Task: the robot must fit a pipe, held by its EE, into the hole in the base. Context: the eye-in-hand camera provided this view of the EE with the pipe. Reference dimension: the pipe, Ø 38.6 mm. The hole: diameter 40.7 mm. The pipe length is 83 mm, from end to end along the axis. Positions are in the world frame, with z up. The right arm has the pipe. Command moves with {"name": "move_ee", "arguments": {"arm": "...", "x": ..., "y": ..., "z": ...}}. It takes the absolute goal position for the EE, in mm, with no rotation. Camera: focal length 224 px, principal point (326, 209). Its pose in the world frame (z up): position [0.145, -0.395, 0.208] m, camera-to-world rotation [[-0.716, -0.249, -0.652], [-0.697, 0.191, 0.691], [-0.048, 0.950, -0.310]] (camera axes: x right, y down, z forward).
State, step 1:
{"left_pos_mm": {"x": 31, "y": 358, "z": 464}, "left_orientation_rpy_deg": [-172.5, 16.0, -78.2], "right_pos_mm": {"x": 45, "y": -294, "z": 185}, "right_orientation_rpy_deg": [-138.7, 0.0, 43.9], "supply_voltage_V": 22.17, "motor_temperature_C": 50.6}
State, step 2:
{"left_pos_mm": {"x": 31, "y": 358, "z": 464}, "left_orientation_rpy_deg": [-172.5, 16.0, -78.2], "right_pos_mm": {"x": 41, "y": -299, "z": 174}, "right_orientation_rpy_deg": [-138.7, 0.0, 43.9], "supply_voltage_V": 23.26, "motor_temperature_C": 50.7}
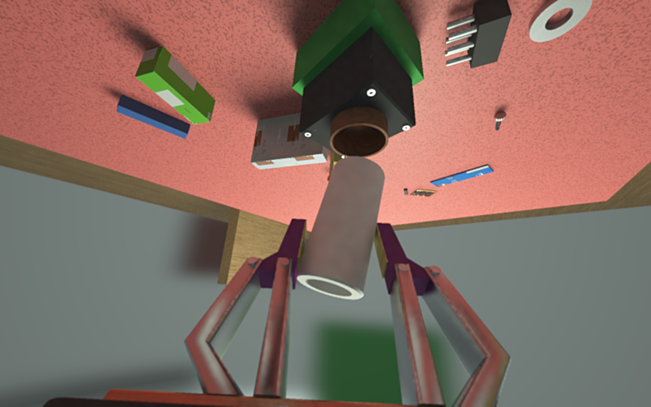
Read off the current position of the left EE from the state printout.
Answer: {"x": 31, "y": 358, "z": 464}
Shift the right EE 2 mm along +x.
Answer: {"name": "move_ee", "arguments": {"arm": "right", "x": 43, "y": -299, "z": 174}}
